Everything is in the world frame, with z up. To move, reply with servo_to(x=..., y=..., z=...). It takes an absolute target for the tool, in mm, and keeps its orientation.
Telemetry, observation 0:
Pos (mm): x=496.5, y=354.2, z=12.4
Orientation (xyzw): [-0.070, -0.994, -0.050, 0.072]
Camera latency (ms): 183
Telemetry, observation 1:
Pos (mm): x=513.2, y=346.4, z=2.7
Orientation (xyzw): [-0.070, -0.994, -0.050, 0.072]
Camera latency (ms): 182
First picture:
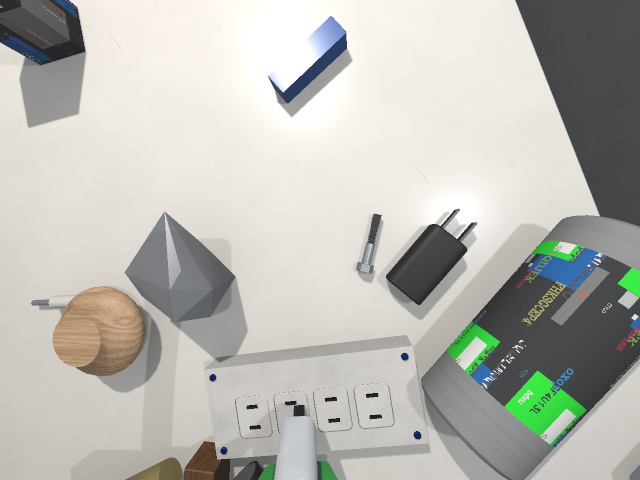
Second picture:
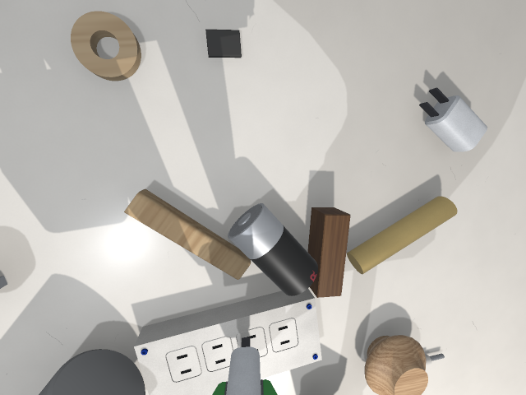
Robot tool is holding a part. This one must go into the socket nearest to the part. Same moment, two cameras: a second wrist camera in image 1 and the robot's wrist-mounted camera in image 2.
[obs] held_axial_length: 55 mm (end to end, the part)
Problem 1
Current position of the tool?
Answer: x=513.2, y=346.4, z=2.7

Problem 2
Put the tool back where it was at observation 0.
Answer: servo_to(x=496.5, y=354.2, z=12.4)

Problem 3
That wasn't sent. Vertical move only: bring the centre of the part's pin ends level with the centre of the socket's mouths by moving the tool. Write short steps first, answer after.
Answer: Now at x=513.2, y=346.4, z=2.7
Move by x=0.0, y=0.0, z=-1.2
x: 513.2 + 0.0 = 513.2
y: 346.4 + 0.0 = 346.4
z: 2.7 - 1.2 = 1.5
Final answer: servo_to(x=513.2, y=346.4, z=1.5)
